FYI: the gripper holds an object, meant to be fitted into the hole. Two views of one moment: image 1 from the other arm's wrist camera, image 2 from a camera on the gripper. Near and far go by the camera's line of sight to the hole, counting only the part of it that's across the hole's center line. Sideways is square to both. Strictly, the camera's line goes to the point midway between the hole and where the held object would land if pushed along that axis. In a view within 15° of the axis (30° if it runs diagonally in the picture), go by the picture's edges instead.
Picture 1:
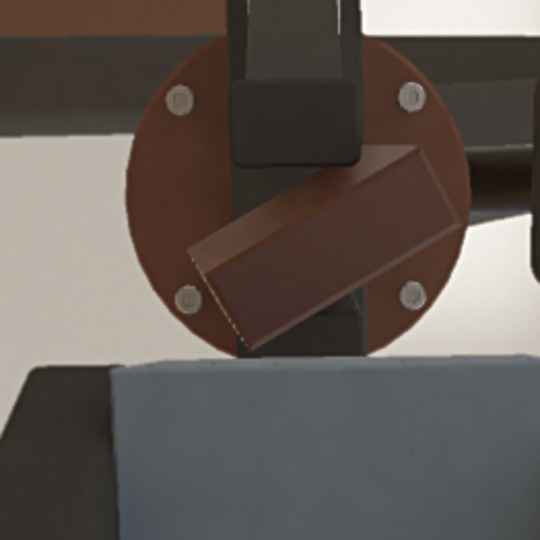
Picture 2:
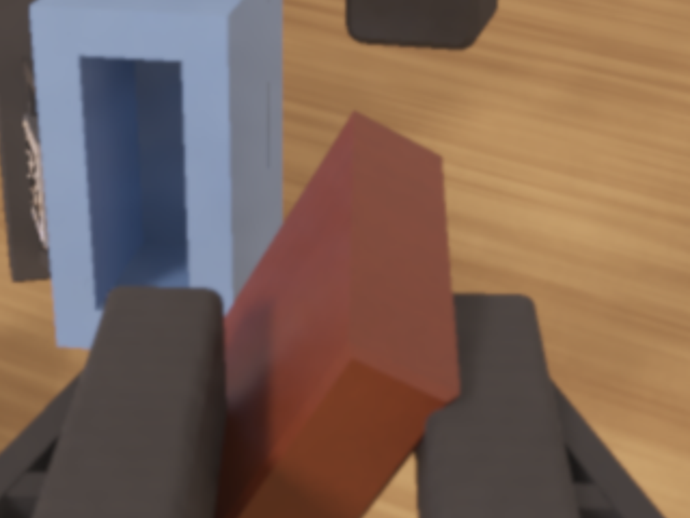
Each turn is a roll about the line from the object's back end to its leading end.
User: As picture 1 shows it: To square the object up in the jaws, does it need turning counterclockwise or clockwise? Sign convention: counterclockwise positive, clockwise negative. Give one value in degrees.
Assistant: -28.8
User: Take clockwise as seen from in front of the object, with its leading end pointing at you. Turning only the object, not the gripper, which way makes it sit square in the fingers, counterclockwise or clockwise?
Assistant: Clockwise
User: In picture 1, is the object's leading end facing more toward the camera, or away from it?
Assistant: Toward
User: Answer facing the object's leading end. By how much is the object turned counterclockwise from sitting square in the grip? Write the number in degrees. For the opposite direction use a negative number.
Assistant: +28.8
